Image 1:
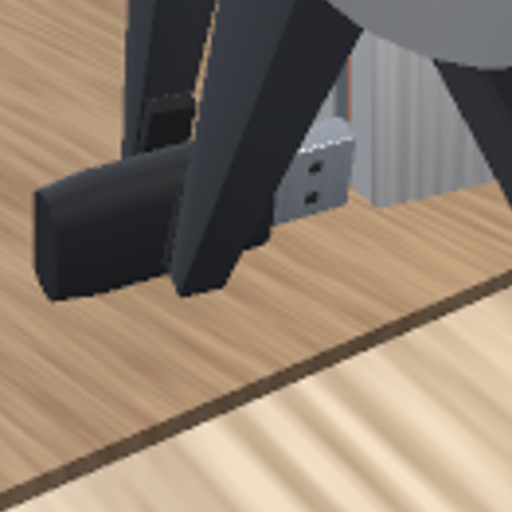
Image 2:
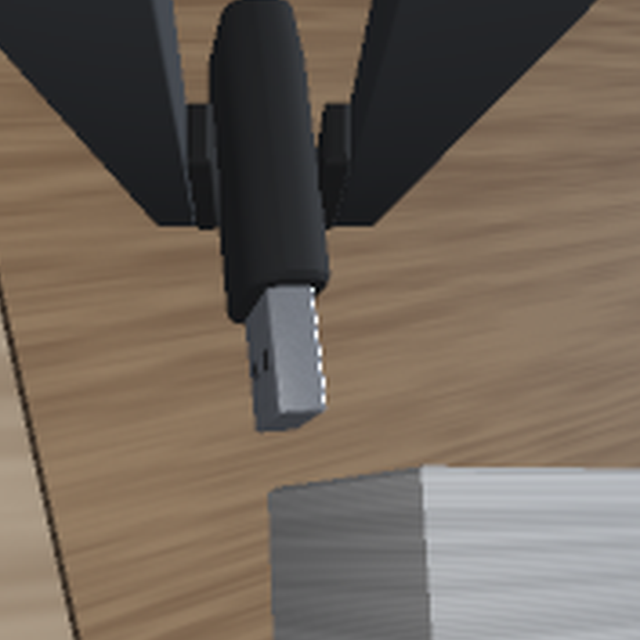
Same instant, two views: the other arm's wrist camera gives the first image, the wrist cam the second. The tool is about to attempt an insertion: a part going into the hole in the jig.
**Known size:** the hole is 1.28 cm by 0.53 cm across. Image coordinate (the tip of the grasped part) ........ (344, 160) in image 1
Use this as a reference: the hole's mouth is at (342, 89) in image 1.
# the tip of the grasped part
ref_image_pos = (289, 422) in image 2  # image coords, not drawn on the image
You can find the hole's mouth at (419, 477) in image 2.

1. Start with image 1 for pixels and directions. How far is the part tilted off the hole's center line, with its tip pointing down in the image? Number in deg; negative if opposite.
-3
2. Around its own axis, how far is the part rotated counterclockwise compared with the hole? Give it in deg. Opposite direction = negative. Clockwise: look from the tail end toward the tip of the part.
-17
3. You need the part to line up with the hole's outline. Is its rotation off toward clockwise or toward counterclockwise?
It's off toward clockwise.
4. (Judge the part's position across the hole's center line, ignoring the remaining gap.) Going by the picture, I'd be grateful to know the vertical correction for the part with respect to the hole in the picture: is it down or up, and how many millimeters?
Up, 9.3 mm
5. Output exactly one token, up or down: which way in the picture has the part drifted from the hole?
down
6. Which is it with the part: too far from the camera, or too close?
Too close to the camera, 8.5 mm.
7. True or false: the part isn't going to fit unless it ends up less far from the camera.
False
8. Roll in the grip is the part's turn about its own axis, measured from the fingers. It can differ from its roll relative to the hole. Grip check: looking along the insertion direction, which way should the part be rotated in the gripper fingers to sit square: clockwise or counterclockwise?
Clockwise
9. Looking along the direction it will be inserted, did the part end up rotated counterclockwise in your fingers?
Yes
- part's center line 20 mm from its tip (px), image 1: (203, 201)
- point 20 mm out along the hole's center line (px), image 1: (203, 117)
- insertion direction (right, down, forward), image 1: [0.85, -0.19, 0.49]
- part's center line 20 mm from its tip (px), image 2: (268, 227)
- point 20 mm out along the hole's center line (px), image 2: (406, 279)
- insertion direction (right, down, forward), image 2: [0.03, 0.98, -0.18]
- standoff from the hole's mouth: 5.6 mm
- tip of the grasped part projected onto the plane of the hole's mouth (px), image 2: (291, 480)
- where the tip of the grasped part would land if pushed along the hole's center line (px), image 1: (382, 152)
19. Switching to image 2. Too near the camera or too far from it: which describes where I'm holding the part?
Too near the camera.
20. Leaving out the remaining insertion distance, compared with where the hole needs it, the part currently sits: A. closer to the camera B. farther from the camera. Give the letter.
A
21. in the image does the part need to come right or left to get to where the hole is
right
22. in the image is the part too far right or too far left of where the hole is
too far left
